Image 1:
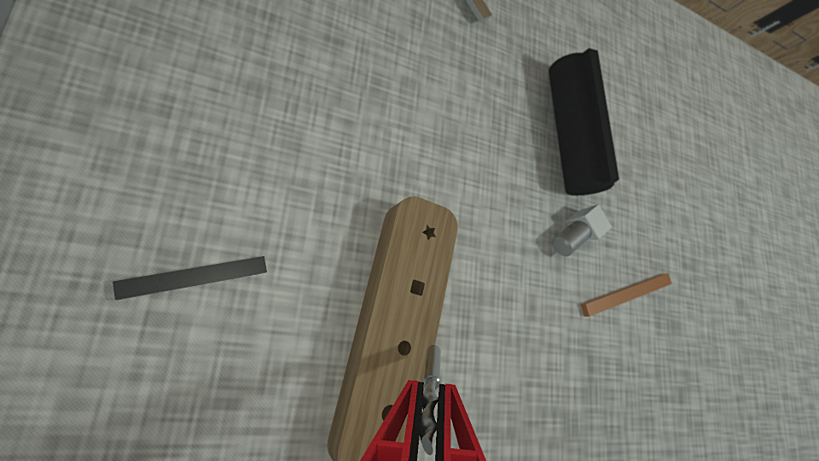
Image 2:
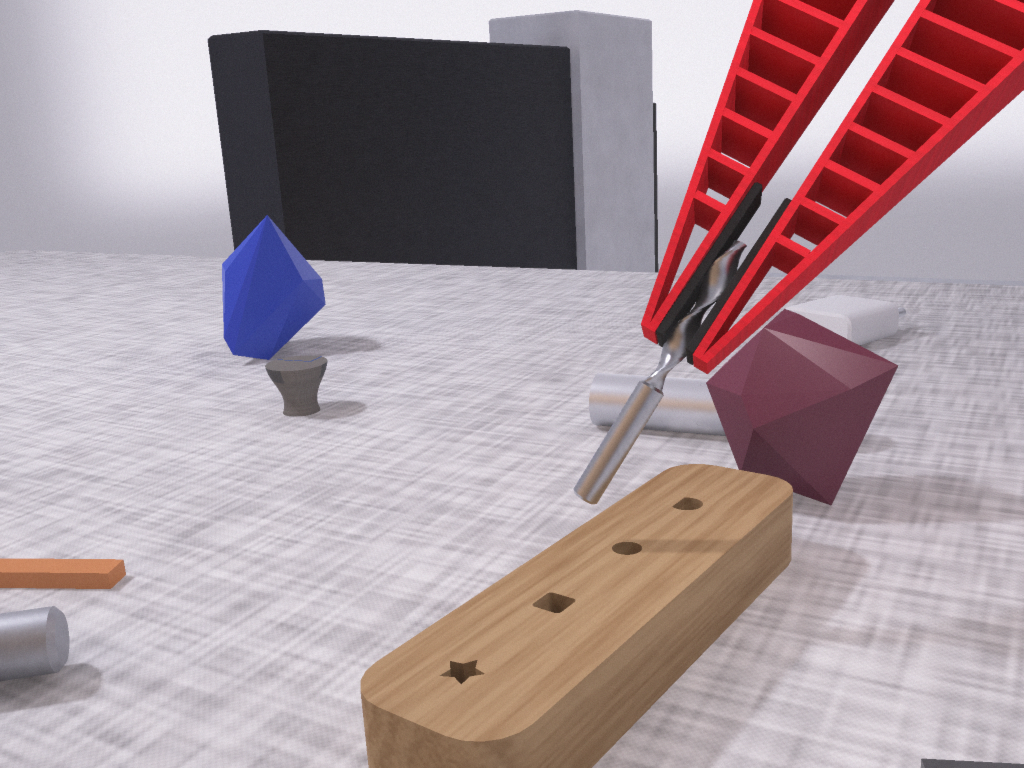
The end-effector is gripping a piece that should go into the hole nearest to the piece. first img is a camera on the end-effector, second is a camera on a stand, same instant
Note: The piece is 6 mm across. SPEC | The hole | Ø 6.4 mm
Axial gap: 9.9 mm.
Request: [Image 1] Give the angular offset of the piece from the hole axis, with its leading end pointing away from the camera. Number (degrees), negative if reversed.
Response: 26
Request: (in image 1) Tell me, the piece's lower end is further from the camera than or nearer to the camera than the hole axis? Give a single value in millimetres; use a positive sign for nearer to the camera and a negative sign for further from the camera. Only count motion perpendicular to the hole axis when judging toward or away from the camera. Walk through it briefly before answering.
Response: Image 1: leading end at [433, 350], hole at [404, 348]
Image 2: leading end at [583, 498], hole at [627, 548]
Let g be the gap along the axis, d the offset away from image 1's camera, and s the offset downward in image 1
s ≈ -0.8 mm
In image 1 it looks 12.7 mm out along the axis: 0.4 g + 0.92 d = 12.7
In image 2 it looks 10.5 mm out along the axis: 0.9 g + 0.19 d + 0.38 s = 10.5
Solving: g = 10.0 mm, d = 9.5 mm
Answer: -9.5
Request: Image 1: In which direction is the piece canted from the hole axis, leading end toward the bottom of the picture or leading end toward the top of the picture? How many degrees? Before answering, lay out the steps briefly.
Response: Leading end at [433, 350]
50 mm back along its center line: [429, 419]
If it were straight, that would be at [505, 362]
The difference has a component of 68.8 px toward the bottom of the picture
At about 3.38 px/mm, that's 68.8 / 3.38 = 20.4 mm
Its back end leans asin(20.4 / 50) = 24° that way, so its leading end points toward the top of the picture
Answer: 24° up
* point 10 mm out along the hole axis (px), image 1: [413, 349]
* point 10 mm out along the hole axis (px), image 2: [626, 504]
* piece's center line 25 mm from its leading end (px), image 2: [645, 398]
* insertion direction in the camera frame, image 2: [0.05, 0.96, 0.27]
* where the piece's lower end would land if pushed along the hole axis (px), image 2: [585, 541]
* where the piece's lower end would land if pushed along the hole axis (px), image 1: [424, 349]
